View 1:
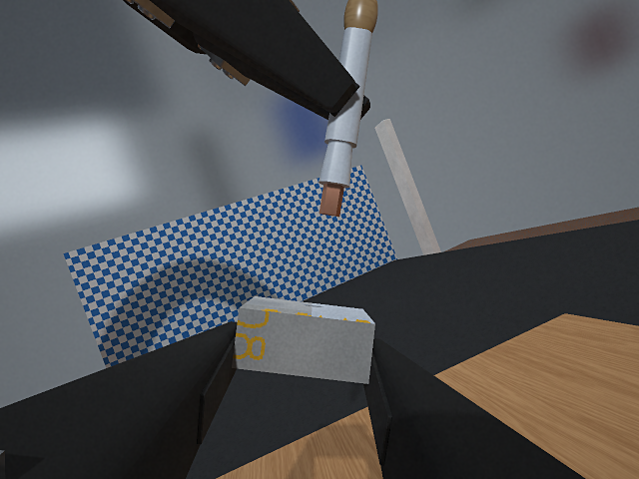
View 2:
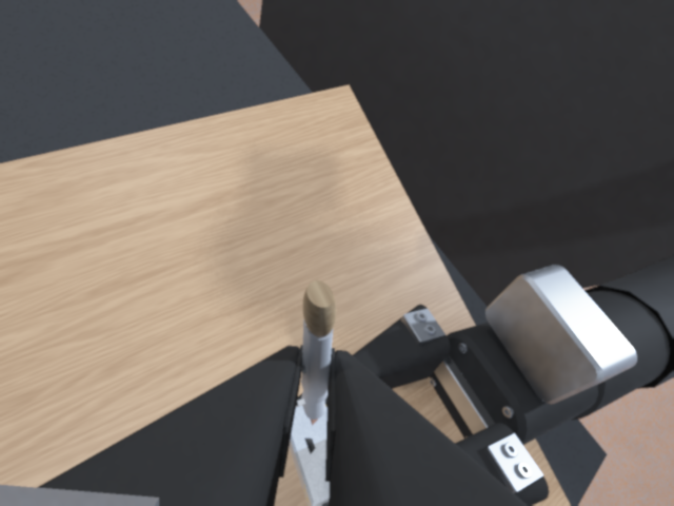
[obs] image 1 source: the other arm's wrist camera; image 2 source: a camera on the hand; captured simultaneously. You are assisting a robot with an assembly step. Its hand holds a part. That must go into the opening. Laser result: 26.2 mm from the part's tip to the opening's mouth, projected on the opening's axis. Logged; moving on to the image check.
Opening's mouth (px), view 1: [312, 305]
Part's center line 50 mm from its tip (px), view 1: [356, 46]
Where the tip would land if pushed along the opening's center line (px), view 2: [309, 440]

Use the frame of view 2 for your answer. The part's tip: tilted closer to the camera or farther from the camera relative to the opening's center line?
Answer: Closer

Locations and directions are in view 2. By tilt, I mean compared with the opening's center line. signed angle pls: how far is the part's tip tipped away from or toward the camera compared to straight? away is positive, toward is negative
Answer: -1.9°

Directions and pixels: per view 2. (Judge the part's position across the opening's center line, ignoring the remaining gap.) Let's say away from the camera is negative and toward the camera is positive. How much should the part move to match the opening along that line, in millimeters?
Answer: +1.6 mm

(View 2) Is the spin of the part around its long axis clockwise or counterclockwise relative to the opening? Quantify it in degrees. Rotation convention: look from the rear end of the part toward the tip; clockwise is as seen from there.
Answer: Clockwise, 1.3 deg
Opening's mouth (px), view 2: [310, 444]
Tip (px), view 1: [329, 214]
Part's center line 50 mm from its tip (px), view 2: [317, 332]
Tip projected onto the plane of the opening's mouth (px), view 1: [318, 306]
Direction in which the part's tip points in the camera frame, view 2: [-0.07, 0.70, 0.71]
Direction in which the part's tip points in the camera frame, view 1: [-0.16, 0.99, -0.04]
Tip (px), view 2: [312, 415]
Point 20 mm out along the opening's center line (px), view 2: [312, 427]
